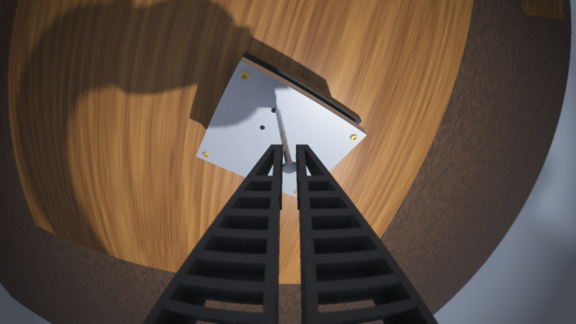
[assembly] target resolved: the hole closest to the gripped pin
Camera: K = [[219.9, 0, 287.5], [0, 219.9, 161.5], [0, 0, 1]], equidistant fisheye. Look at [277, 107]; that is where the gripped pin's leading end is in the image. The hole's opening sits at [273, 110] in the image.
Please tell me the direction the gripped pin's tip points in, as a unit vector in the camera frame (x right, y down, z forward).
[-0.15, -0.72, 0.68]
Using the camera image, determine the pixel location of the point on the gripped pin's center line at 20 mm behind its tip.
[282, 131]
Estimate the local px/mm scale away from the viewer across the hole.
1.7
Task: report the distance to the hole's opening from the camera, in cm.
11.3 cm
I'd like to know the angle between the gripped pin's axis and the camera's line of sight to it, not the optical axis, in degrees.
33
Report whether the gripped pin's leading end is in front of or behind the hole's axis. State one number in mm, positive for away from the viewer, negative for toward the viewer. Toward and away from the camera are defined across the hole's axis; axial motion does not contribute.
-2.1
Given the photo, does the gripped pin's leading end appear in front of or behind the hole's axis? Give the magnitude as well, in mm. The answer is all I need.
2.1 mm in front
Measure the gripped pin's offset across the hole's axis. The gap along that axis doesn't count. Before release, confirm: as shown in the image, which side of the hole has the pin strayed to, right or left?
Right
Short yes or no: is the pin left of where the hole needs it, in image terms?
No
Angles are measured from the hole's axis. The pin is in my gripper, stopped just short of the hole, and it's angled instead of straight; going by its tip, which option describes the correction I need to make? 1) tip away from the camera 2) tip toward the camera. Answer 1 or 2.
1
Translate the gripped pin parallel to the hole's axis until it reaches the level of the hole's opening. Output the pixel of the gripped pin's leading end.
[277, 107]
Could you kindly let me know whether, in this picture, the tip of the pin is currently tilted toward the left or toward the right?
The tip is tilted toward the left.
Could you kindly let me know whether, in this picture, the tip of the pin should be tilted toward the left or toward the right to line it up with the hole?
The tip should be tilted toward the right.
